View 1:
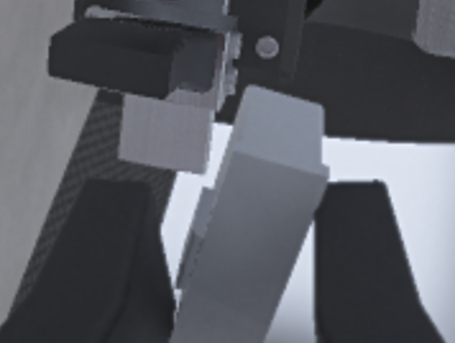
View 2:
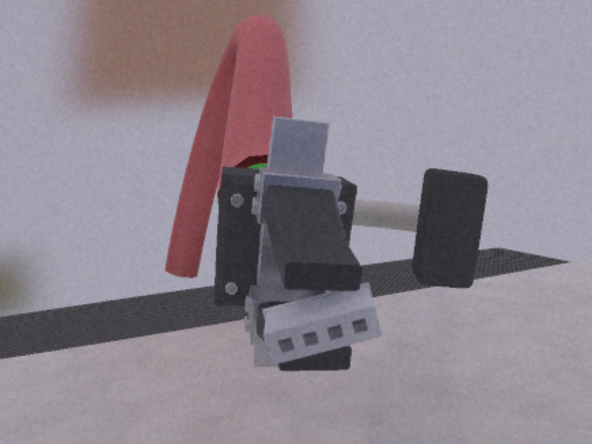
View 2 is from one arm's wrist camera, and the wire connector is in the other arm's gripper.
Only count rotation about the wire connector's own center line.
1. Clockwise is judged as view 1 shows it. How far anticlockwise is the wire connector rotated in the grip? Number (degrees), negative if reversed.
-20
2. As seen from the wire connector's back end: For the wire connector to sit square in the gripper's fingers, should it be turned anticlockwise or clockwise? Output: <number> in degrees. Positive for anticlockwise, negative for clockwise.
20
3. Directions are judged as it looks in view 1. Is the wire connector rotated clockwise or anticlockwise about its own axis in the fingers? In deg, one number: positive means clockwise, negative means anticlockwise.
20
